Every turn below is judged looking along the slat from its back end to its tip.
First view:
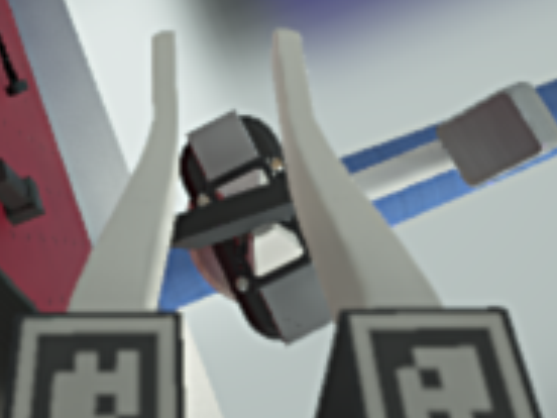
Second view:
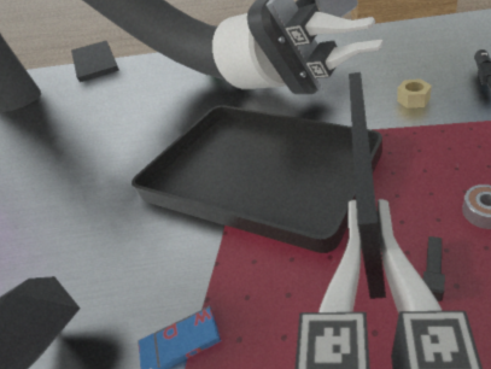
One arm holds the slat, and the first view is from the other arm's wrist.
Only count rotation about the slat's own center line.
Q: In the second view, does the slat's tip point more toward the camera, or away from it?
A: Away

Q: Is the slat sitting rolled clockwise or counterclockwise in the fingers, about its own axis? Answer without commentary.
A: Counterclockwise
